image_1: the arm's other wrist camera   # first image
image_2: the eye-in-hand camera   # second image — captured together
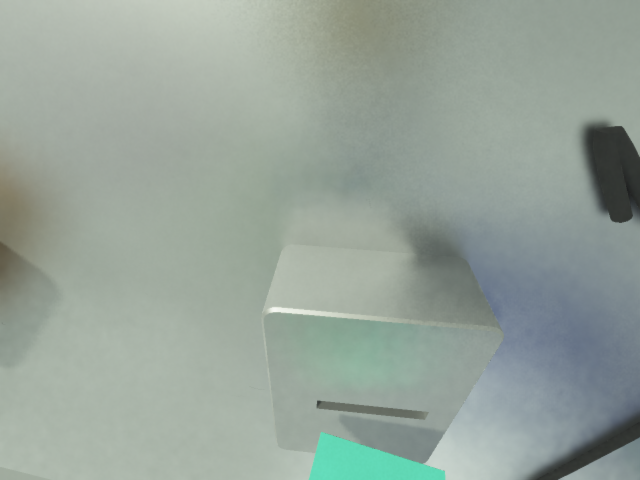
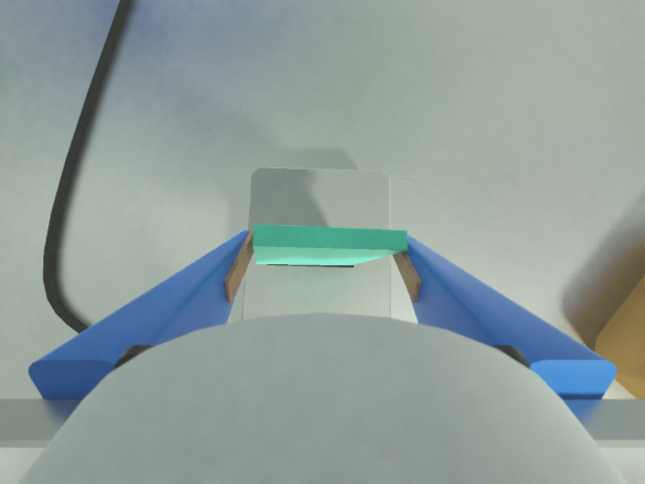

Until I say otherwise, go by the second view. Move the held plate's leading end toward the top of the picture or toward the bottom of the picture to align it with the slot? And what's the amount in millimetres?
up, 1 mm

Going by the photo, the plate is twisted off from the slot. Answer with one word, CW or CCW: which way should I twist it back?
CW

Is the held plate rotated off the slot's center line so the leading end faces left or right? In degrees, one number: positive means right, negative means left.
-11

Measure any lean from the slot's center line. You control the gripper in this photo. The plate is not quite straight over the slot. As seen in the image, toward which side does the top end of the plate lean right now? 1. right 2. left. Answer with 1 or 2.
1
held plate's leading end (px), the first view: [379, 453]
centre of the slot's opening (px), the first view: [371, 410]
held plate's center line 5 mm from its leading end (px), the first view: [377, 470]
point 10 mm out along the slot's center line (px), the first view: [372, 438]
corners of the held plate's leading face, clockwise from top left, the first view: [321, 431], [445, 470], [440, 477], [321, 438]
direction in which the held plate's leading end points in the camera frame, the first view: [0.28, -0.55, 0.79]
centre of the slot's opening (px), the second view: [310, 260]
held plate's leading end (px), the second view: [305, 258]
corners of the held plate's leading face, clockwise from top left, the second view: [257, 250], [350, 253], [350, 265], [256, 263]
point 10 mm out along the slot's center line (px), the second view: [309, 257]
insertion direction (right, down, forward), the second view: [0.00, 0.16, 0.99]
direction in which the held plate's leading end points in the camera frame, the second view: [-0.19, 0.15, 0.97]
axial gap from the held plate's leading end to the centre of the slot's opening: 15 mm
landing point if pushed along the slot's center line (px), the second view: [306, 261]
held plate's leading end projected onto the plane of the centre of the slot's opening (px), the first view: [376, 409]
